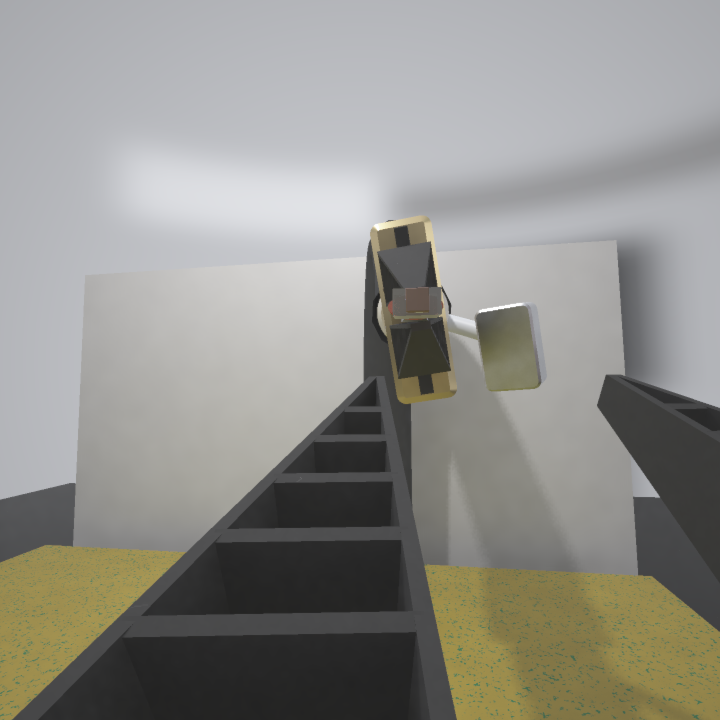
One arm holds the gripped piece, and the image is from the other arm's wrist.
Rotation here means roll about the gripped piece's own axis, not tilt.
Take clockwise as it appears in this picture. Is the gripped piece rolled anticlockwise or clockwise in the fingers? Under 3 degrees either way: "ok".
clockwise

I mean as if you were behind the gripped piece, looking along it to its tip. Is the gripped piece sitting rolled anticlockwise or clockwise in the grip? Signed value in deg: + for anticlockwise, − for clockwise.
8
